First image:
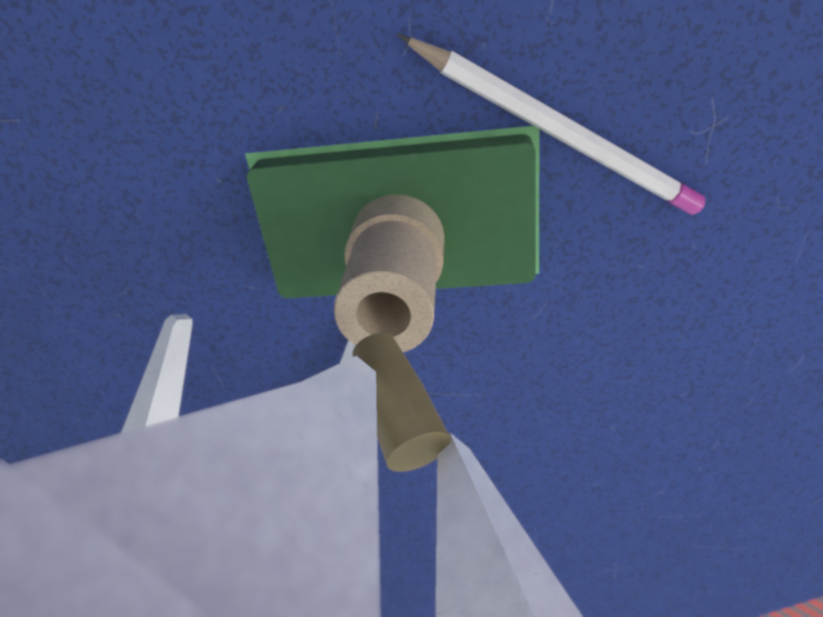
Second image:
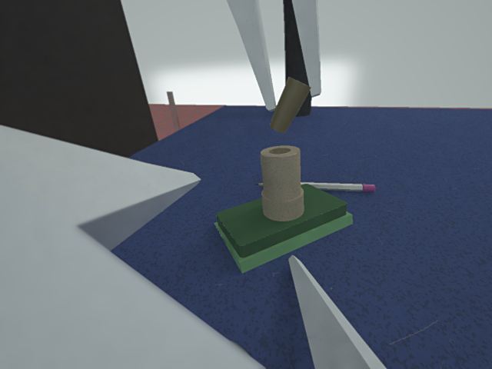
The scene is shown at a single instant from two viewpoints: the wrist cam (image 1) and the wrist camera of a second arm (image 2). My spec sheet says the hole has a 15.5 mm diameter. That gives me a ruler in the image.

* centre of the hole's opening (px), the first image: (383, 315)
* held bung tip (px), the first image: (373, 348)
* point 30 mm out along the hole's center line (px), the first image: (370, 385)
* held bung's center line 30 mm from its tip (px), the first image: (416, 446)
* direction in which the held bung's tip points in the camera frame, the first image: [-0.36, -0.71, 0.61]
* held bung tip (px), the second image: (277, 129)
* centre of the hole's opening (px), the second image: (279, 150)
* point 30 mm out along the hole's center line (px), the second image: (277, 106)
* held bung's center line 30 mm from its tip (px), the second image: (298, 84)
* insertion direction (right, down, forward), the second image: [0.12, 0.91, 0.40]
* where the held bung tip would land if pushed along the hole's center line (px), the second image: (278, 151)
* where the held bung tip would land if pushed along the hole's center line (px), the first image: (380, 315)

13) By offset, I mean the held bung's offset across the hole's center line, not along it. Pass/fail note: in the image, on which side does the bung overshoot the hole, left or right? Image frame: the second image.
Left

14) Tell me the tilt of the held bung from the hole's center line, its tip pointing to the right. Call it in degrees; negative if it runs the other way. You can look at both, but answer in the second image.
-29.3

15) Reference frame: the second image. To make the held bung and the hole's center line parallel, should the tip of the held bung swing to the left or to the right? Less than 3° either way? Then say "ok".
right

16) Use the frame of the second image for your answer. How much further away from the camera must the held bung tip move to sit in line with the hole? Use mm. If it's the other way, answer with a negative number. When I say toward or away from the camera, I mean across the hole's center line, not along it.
0.3

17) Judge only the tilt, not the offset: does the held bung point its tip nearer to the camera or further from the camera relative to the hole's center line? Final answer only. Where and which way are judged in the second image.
further

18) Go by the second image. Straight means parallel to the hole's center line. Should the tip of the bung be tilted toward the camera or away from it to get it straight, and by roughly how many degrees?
Toward the camera, 3.3°
